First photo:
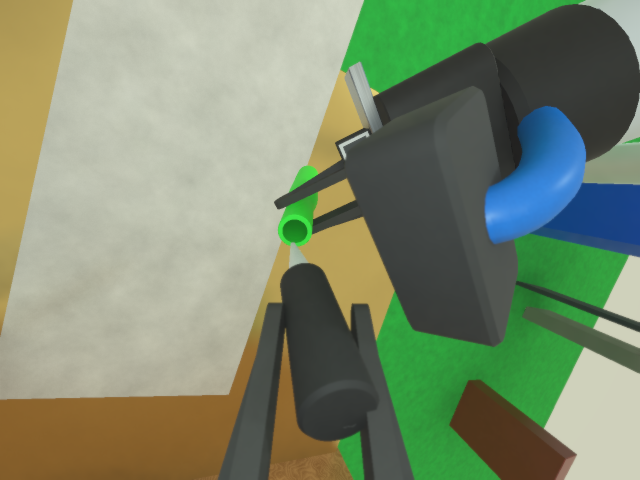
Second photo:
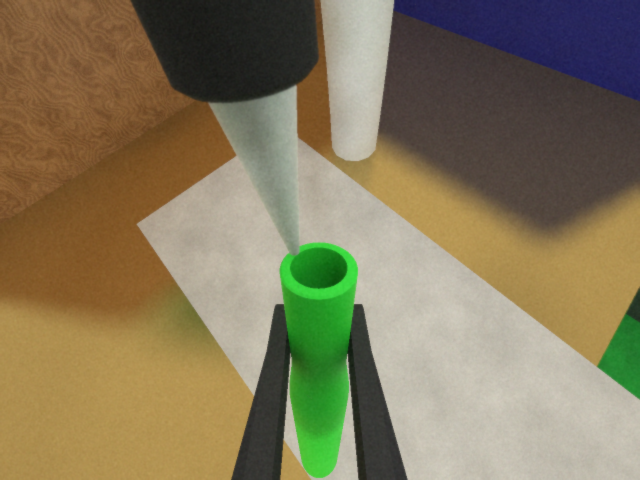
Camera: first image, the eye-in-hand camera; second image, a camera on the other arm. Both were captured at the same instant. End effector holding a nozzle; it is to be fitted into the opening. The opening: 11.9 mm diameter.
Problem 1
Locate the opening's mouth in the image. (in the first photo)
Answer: (294, 231)
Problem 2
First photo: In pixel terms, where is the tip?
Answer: (292, 244)
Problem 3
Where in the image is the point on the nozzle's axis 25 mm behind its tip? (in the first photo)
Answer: (299, 269)
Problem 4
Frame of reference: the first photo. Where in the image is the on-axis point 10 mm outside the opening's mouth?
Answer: (292, 239)
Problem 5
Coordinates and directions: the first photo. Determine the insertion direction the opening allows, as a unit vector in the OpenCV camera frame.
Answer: [0.00, -0.39, 0.92]
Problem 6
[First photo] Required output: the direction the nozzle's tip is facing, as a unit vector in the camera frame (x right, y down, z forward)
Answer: [-0.20, -0.38, 0.90]
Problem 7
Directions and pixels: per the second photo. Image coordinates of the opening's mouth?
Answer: (318, 266)
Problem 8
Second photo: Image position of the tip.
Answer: (294, 251)
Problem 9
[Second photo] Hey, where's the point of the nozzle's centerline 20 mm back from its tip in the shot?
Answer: (274, 175)
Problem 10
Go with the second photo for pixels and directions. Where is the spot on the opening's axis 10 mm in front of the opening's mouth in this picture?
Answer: (318, 227)
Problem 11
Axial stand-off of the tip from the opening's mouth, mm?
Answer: 0.9 mm
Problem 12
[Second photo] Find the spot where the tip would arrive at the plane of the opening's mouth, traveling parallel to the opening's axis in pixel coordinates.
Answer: (294, 254)
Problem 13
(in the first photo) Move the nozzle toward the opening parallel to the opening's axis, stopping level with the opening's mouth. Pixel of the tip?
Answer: (293, 243)
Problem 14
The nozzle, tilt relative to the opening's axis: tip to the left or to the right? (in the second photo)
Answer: Right
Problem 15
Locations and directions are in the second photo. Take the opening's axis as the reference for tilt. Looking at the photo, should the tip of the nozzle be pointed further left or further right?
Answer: It should be pointed further left.
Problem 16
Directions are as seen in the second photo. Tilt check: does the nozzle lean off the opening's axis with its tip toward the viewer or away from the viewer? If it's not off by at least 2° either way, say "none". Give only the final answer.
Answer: Away
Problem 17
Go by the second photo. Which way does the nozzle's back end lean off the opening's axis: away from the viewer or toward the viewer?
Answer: Toward
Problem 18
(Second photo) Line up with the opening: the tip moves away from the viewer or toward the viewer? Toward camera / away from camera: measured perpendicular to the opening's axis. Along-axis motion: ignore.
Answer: Toward
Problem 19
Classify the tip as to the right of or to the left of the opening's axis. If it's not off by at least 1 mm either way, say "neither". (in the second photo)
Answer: Left
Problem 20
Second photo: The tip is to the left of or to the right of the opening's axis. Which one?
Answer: Left
